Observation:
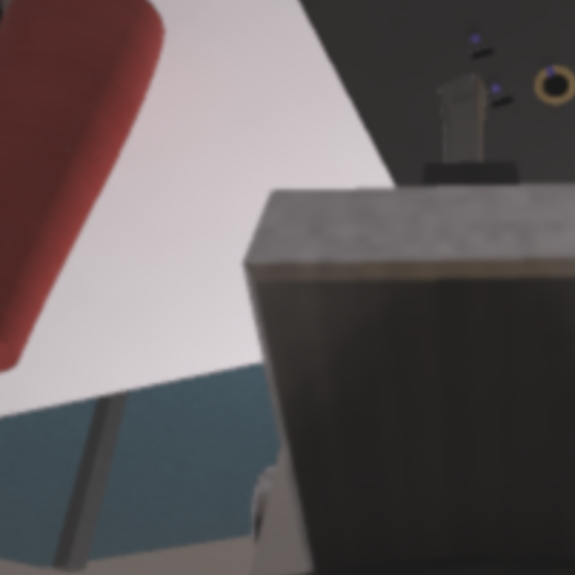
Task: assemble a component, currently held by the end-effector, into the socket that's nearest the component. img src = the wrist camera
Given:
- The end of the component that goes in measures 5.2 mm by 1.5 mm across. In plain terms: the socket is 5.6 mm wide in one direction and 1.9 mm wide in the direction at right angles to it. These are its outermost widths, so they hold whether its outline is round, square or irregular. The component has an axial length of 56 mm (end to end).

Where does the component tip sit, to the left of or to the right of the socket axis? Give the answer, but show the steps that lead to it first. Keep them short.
Tip at [463, 77], socket at [481, 53]
Gap along the axis ≈ 9.4 mm
Pushed straight in, it lands at [466, 59]
Its miss has a component of 14.4 px left
Scale that way ≈ 4.35 px/mm
Offset = 14.4 / 4.35 = 3.3 mm
So: left
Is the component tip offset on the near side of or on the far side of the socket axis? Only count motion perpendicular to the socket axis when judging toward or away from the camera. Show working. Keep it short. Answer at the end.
Tip at [463, 77], socket at [481, 53]
Gap along the axis ≈ 9.4 mm
Pushed straight in, it lands at [466, 59]
Its miss has a component of 8.1 px to the far side
Scale that way ≈ 3.95 px/mm
Offset = 8.1 / 3.95 = 2.1 mm
So: far side
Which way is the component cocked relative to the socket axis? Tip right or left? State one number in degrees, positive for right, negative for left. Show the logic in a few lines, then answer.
Tip at [463, 77]
30 mm back along its center line: [463, 154]
If it were straight, that would be at [450, 149]
The difference has a component of 13.6 px right
At about 5.42 px/mm, that's 13.6 / 5.42 = 2.5 mm
Its rear end leans asin(2.5 / 30) = 5° that way, so its tip points left
So: -5
